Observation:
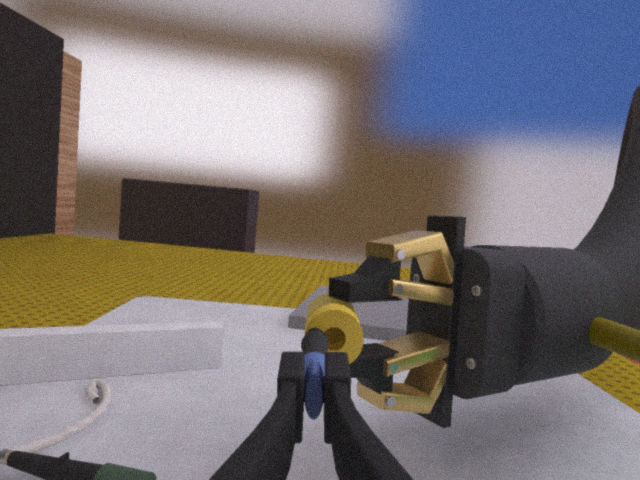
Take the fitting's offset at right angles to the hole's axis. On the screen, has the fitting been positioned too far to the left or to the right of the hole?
It has been positioned too far to the left.

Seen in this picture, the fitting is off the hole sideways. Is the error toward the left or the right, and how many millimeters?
Toward the left, 7.2 mm

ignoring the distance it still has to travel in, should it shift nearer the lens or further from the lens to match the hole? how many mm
further from the lens, 1.4 mm
